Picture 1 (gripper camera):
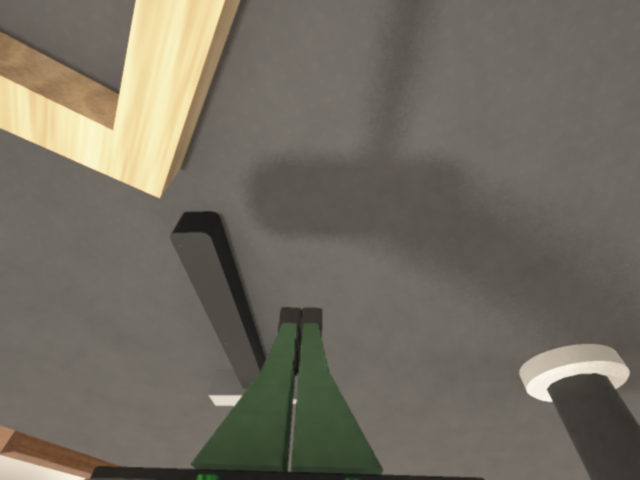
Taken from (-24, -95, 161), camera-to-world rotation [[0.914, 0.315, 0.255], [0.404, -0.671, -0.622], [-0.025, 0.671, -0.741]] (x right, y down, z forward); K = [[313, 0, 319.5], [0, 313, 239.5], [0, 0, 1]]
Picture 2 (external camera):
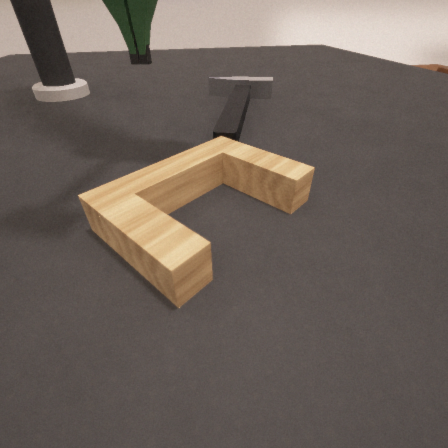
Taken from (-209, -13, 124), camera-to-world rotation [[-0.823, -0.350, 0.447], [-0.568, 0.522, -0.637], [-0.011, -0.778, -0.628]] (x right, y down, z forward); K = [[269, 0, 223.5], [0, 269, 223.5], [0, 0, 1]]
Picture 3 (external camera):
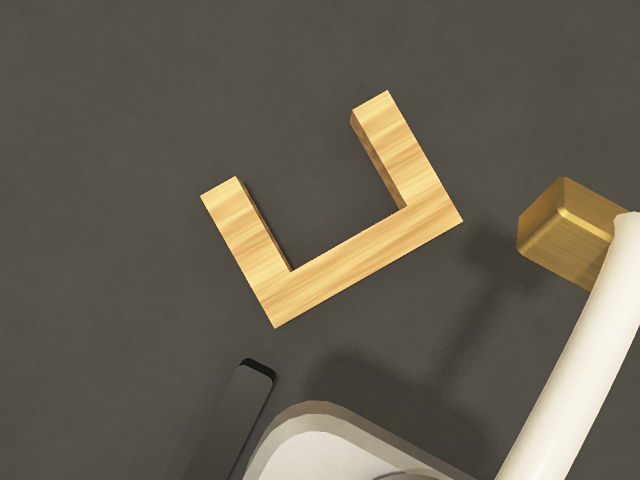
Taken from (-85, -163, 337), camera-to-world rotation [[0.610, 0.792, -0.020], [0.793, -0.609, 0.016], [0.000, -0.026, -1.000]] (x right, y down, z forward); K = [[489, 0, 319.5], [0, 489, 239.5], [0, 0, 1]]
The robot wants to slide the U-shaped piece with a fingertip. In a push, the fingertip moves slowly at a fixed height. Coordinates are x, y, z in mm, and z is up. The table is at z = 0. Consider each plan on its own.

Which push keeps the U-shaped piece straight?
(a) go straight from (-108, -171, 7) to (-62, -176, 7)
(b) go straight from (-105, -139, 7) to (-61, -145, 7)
(b)
